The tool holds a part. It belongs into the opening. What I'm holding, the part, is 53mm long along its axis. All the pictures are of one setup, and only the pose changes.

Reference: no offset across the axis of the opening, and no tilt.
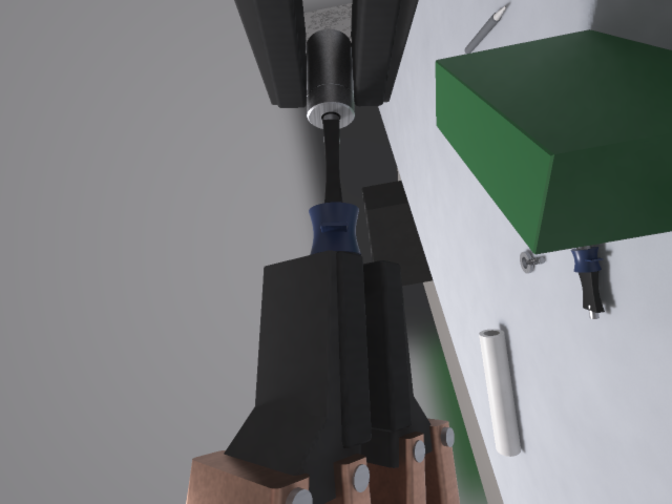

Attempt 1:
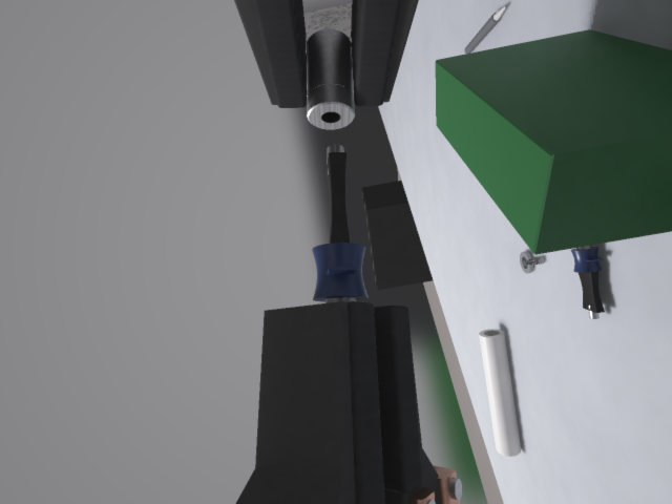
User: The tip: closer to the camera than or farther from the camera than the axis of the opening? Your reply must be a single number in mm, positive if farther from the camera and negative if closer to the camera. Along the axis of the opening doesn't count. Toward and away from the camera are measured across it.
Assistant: -3.3
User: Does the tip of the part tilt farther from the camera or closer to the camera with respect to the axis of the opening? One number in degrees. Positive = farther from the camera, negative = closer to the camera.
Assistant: 0
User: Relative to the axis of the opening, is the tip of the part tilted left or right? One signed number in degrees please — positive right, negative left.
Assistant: 0

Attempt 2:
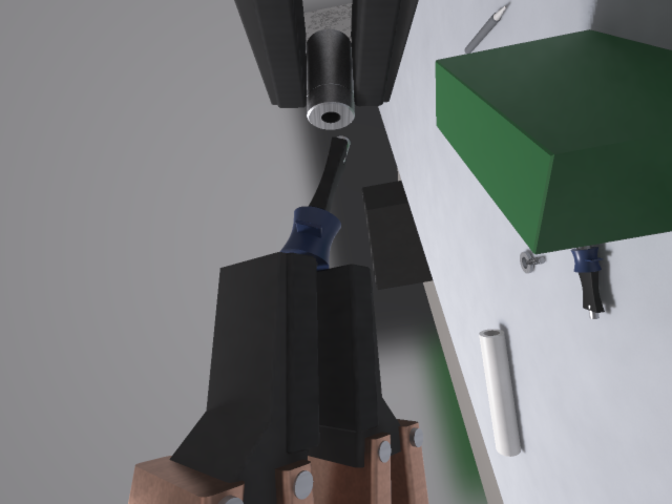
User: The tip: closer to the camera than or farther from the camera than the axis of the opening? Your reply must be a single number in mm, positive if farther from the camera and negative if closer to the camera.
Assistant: 8.1
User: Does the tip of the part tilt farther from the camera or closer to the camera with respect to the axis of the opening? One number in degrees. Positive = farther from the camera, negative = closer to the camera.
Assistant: 10
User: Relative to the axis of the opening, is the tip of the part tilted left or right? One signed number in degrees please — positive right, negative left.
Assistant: 16

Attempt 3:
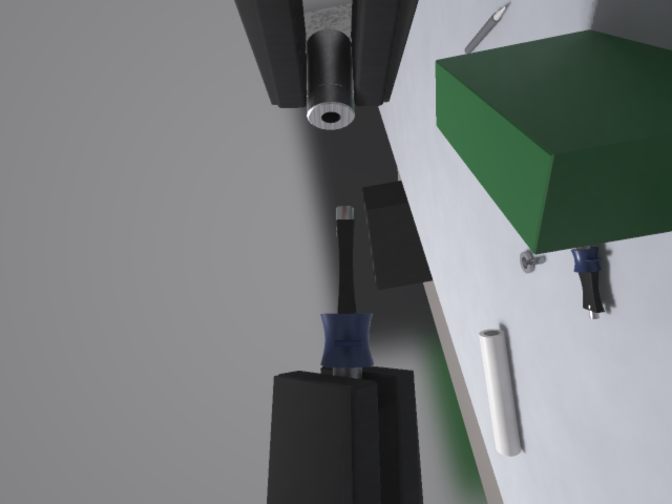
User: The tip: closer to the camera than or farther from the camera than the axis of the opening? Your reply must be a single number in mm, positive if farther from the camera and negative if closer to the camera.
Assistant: 0.3
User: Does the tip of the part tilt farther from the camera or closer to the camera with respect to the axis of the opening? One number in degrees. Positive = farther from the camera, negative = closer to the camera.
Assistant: -4
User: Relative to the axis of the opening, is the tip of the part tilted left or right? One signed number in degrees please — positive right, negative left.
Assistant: 1

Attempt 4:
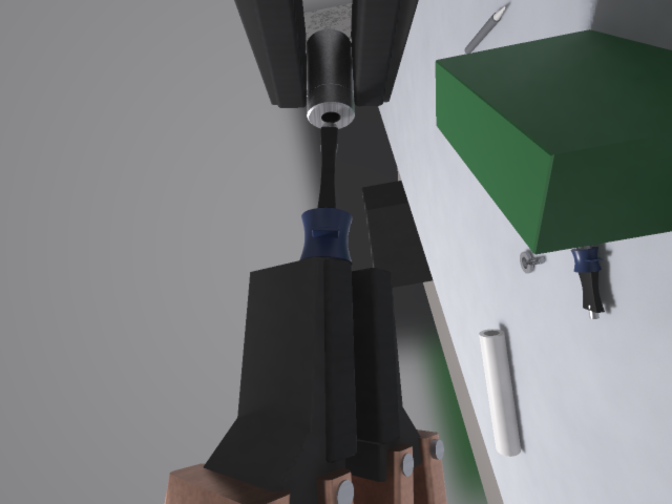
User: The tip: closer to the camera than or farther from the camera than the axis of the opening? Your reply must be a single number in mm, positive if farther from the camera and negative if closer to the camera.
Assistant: 1.2
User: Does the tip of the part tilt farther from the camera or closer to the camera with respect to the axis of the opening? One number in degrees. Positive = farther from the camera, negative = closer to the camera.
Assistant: 4
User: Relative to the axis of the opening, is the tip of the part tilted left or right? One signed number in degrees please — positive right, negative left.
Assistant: 3

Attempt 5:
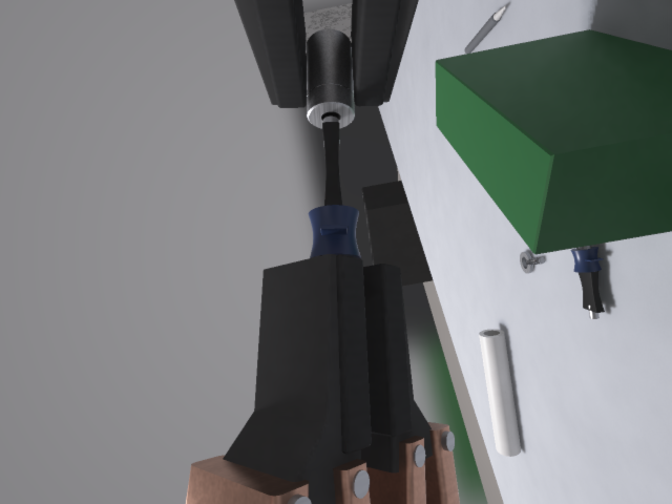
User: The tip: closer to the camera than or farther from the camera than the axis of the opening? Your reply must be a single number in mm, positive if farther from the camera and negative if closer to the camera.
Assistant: -0.1
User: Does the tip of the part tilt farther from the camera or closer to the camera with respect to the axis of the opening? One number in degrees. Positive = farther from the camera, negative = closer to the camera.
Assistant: 0
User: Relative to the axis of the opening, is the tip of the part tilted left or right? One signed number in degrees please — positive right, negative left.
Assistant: 0

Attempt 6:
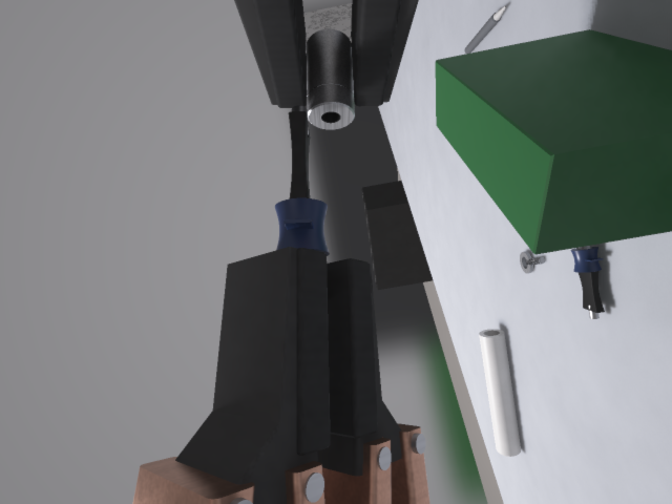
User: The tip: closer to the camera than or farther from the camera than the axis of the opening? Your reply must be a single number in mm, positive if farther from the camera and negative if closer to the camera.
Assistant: -3.8
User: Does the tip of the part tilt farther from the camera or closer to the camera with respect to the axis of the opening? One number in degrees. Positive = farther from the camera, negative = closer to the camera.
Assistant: -1
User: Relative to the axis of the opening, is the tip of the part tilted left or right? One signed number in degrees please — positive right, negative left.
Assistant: 0

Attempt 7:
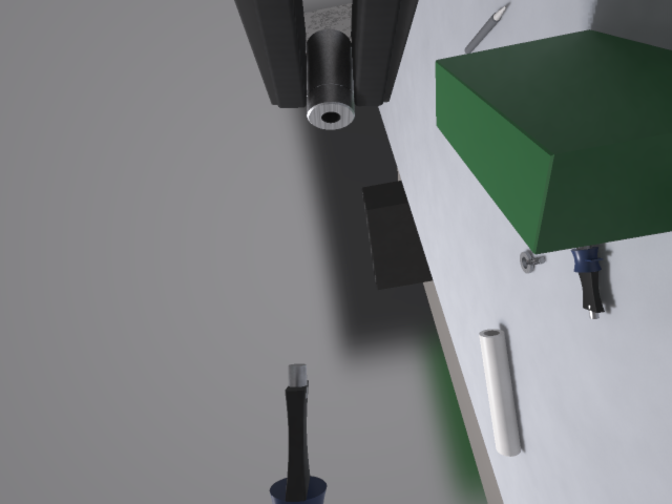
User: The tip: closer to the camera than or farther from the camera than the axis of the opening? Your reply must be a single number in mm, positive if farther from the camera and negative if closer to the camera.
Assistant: 3.6
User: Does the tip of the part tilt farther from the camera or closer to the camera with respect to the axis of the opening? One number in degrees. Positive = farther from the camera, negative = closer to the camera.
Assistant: -4
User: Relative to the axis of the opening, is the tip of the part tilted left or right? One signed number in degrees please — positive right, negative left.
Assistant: 0
